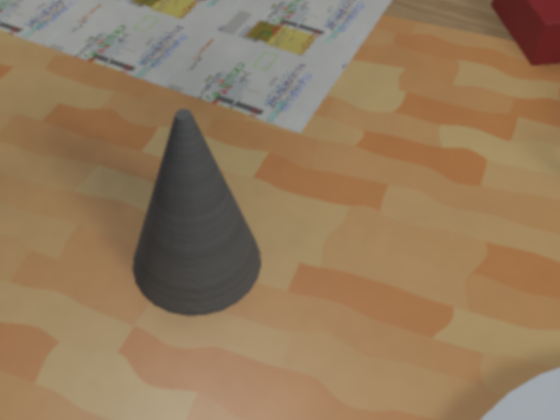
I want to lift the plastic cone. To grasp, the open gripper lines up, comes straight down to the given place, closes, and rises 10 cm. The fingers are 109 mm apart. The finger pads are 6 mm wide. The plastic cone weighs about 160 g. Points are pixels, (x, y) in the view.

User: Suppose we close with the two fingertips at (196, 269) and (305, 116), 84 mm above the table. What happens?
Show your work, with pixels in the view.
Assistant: Way in: clear.
Between the pads: nothing. They close 24 mm to the side of it.
Answer: The fingers miss it, and close on air.
